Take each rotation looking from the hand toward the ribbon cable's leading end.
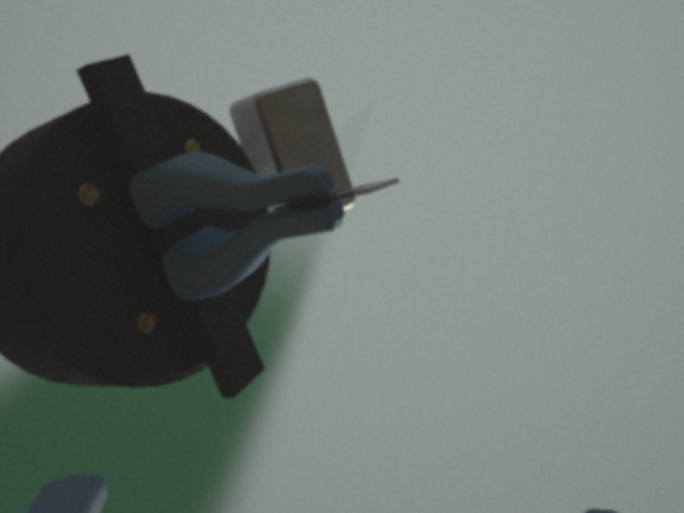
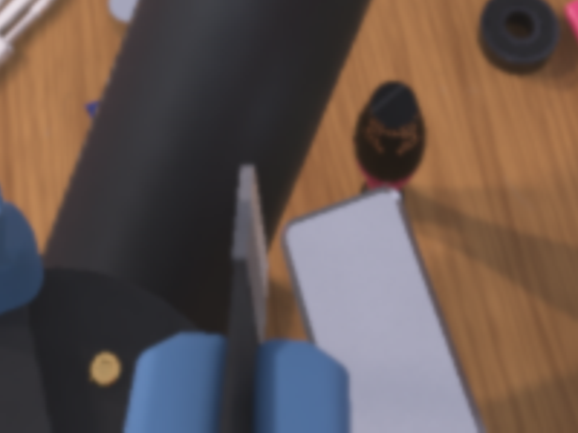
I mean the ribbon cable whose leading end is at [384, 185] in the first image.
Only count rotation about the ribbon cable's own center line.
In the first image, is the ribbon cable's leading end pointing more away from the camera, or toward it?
Toward
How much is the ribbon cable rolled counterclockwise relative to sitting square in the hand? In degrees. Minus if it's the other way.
11
